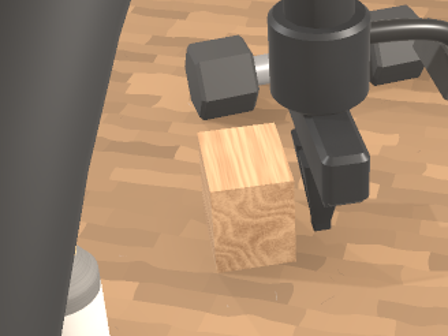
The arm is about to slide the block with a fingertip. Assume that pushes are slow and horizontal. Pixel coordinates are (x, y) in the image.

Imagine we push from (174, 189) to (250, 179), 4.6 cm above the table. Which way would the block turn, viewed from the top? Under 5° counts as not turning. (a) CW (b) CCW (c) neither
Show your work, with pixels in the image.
In the image, it goes mostly right.
The center of mass is at (246, 196). Projected to the push's height, it's at (245, 180).
The push's line passes through the center of mass.
Pushing right, through the center of mass, slides it with almost no turn.
Answer: c
